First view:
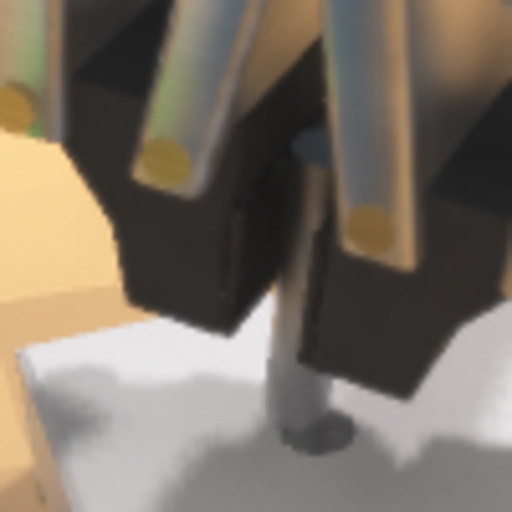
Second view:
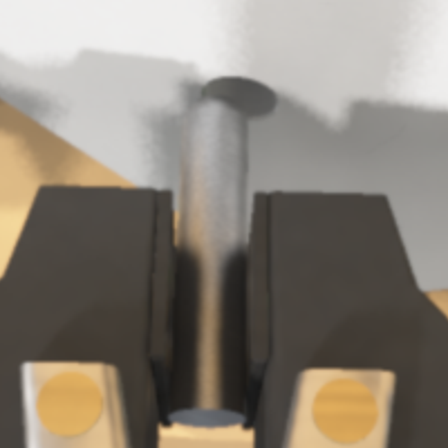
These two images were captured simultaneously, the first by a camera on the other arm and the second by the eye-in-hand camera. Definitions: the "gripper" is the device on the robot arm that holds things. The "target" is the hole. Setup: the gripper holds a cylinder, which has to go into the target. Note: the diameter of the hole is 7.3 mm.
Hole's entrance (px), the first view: [318, 429]
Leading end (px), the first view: [293, 426]
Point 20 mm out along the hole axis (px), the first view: [308, 259]
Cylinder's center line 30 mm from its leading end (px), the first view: [326, 168]
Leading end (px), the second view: [215, 101]
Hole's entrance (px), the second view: [240, 99]
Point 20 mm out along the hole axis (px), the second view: [204, 286]
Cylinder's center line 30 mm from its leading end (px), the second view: [207, 395]
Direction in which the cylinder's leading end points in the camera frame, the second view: [0.02, -0.91, 0.42]
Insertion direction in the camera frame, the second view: [0.17, -0.91, 0.38]
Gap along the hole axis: 0.3 mm
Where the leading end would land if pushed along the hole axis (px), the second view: [216, 98]
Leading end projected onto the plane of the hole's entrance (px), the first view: [293, 428]

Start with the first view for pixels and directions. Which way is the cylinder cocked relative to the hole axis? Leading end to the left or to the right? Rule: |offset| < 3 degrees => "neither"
Left

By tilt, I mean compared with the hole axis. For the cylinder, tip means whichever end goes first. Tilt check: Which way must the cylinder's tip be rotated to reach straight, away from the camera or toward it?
The tip must be rotated 1.7° toward the camera.

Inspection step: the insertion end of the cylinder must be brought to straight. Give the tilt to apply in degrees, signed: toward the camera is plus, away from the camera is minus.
1.7°

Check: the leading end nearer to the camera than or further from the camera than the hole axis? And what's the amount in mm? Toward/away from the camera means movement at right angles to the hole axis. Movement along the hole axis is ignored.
Further, 0.5 mm
